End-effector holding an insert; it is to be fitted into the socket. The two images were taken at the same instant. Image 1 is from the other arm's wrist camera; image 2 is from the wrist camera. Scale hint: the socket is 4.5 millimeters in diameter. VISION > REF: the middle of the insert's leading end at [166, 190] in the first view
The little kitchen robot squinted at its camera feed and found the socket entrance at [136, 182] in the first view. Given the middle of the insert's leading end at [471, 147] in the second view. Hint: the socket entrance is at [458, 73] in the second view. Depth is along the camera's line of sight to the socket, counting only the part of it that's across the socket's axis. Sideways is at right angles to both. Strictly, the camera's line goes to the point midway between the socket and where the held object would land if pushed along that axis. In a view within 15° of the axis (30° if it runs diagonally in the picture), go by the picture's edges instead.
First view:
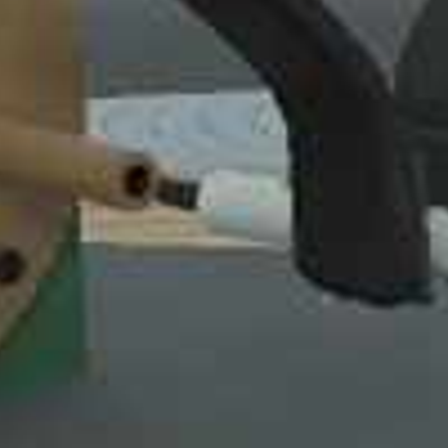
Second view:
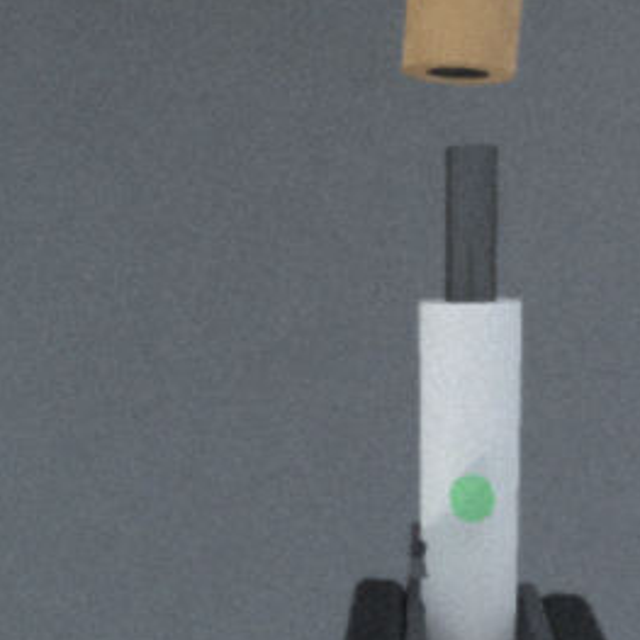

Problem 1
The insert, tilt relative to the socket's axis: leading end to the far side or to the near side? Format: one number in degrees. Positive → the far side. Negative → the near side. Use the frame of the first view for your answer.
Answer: -4
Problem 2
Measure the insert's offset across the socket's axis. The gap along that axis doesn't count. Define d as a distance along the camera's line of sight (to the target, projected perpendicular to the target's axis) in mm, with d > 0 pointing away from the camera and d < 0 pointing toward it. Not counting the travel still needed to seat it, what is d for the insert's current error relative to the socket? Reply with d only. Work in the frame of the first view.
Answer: 2
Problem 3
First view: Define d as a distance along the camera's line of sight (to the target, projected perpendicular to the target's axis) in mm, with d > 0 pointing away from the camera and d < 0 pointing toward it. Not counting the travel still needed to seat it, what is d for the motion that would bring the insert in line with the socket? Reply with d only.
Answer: -2
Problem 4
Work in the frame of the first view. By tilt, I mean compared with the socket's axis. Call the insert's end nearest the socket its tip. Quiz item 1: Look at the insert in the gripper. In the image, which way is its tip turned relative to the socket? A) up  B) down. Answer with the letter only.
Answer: B
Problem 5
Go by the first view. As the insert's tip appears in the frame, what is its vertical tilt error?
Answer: Tip tilted down
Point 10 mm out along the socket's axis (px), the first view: [178, 192]
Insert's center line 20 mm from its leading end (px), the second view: [469, 412]
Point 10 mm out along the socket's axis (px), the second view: [447, 215]
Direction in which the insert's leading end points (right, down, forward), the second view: [-0.02, -0.98, -0.21]
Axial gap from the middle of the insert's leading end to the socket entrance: 5 mm
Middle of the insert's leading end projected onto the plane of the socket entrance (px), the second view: [477, 76]
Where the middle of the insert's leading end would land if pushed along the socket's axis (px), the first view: [145, 185]
